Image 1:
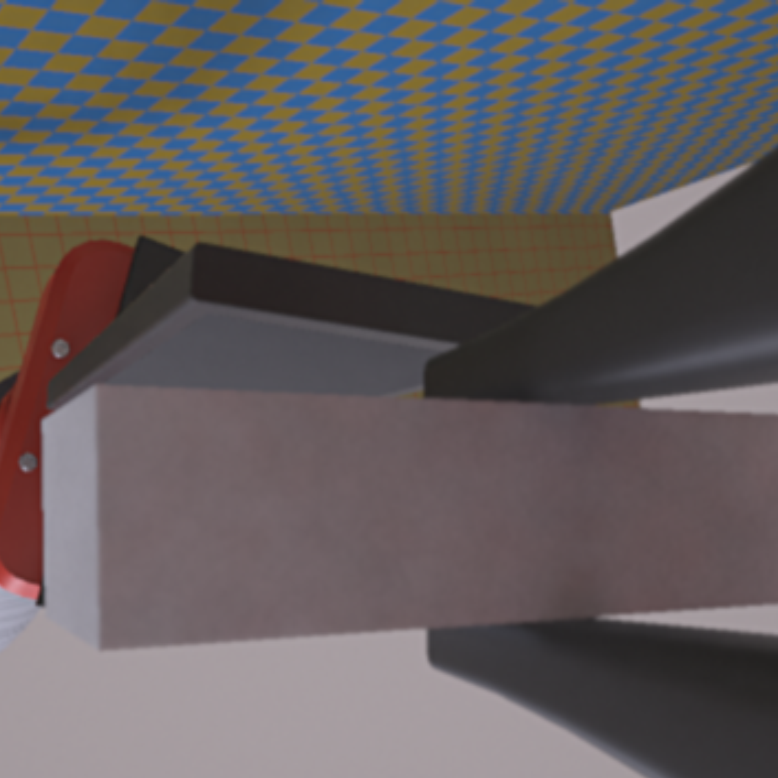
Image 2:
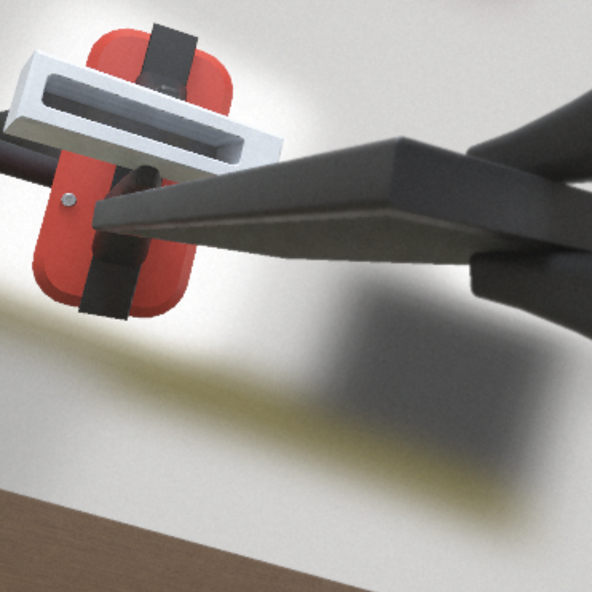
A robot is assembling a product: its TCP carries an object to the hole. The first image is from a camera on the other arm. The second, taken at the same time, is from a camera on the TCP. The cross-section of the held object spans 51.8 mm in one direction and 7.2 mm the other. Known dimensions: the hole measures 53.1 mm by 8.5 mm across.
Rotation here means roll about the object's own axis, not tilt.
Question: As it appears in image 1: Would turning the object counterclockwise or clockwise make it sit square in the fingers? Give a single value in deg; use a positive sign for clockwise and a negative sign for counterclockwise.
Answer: 11.3

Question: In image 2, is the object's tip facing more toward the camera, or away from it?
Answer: away

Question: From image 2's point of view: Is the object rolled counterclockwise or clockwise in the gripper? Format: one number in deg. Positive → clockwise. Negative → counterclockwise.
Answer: 11.3
